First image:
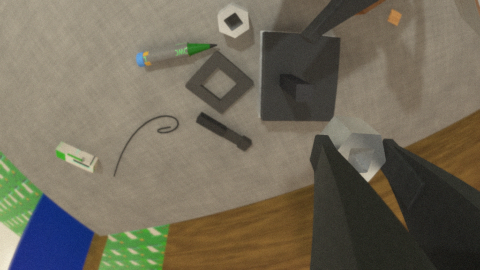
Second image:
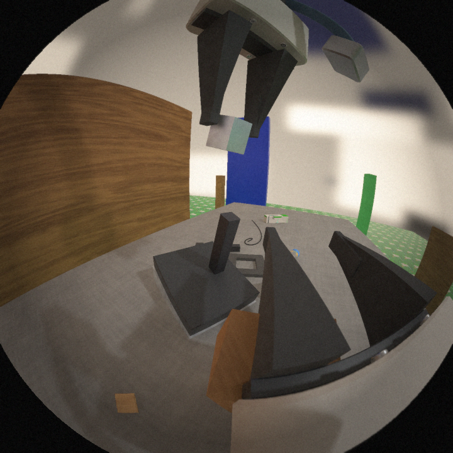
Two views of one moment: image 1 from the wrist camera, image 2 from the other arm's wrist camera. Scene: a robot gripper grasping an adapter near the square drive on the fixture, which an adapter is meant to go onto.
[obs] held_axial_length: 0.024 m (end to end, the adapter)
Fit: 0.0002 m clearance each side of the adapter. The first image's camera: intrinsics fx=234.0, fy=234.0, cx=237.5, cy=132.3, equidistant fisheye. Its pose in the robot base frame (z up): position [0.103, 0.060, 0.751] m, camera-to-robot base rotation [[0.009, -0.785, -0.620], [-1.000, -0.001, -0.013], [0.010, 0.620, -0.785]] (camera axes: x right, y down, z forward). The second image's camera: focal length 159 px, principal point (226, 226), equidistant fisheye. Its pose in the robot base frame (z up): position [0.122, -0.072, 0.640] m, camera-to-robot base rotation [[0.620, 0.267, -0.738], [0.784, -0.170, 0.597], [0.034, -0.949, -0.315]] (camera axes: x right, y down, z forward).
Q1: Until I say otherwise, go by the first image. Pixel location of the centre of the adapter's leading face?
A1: (342, 140)
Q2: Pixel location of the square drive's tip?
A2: (304, 93)
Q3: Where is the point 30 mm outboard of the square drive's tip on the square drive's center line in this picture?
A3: (318, 103)
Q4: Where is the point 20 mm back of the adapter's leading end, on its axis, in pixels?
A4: (356, 157)
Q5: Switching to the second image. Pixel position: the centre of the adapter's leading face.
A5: (224, 149)
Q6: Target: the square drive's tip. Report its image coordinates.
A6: (230, 216)
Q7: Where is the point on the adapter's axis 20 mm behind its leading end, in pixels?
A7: (230, 124)
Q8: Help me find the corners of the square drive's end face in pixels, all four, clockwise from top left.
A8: (219, 213), (231, 211), (241, 219), (229, 221)
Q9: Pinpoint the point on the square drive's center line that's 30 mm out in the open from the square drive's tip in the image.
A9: (239, 181)
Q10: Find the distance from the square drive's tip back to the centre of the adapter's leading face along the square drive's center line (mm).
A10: 50.5 mm
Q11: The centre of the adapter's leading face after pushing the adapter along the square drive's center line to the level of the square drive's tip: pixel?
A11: (211, 208)
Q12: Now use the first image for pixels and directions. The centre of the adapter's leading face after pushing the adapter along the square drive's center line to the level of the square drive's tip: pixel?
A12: (314, 113)
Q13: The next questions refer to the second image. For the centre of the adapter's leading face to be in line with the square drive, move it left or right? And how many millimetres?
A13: Right, 16.9 mm
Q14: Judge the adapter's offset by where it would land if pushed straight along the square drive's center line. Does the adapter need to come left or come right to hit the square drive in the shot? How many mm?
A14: Right, 16.9 mm
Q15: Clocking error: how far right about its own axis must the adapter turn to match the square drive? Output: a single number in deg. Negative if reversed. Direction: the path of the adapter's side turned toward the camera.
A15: +2
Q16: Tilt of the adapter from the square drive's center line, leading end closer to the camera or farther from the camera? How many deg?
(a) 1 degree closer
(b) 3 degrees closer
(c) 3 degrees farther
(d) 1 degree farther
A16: b
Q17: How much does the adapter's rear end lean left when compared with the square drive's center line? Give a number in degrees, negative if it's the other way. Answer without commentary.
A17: -1
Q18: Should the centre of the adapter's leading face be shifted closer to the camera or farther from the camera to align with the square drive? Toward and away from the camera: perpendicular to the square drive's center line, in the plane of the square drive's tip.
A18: Closer
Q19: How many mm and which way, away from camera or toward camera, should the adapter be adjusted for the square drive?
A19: 5.8 mm toward the camera.
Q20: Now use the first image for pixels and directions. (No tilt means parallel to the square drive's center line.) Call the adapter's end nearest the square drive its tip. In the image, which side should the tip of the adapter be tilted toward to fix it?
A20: Left
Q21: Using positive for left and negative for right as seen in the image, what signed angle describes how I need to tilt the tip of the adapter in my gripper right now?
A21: 3°
